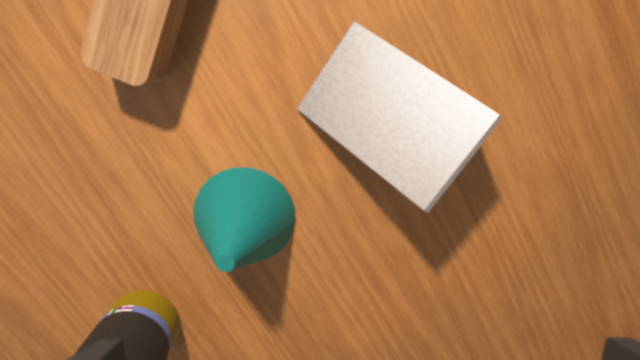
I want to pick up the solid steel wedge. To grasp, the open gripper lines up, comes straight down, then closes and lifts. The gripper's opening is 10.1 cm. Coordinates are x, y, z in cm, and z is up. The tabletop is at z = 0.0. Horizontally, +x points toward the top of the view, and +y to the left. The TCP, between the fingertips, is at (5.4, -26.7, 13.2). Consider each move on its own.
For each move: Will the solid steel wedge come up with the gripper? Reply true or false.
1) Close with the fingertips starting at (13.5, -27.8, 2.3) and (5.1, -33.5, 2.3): false
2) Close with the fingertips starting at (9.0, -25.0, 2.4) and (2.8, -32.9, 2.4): false
